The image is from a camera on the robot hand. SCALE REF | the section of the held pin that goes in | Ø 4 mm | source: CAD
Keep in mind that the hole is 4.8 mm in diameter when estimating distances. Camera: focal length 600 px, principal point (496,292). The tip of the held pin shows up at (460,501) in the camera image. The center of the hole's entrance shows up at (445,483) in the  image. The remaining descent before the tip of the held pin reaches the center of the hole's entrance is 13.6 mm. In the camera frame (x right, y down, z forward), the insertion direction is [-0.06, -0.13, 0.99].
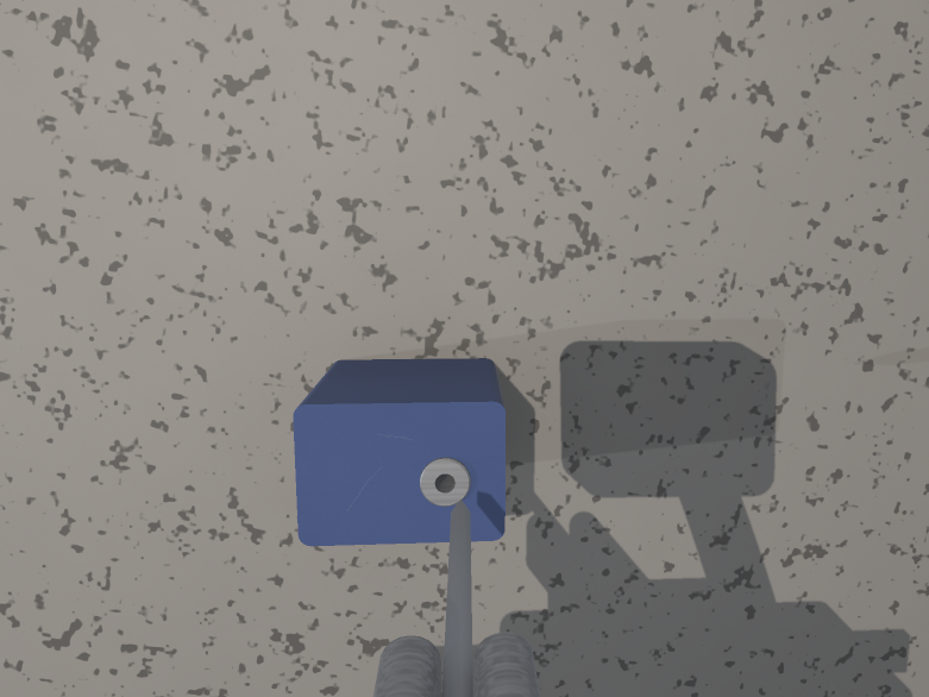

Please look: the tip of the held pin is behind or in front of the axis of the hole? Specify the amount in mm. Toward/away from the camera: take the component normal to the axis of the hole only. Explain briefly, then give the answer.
Tip at (460,501), hole at (445,483)
Gap along the axis ≈ 13.6 mm
Pushed straight in, it lands at (460,473)
Its miss has a component of 10.0 px toward the viewer
Scale that way ≈ 4.03 px/mm
Offset = 10.0 / 4.03 = 2.5 mm
So: In front, 2.5 mm
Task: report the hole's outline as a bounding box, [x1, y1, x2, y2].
[435, 473, 455, 493]
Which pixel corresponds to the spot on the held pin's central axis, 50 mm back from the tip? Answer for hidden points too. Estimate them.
(457,683)
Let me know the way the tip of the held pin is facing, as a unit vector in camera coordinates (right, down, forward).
[-0.05, -0.13, 0.99]
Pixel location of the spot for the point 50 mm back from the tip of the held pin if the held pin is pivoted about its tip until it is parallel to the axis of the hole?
(460,683)
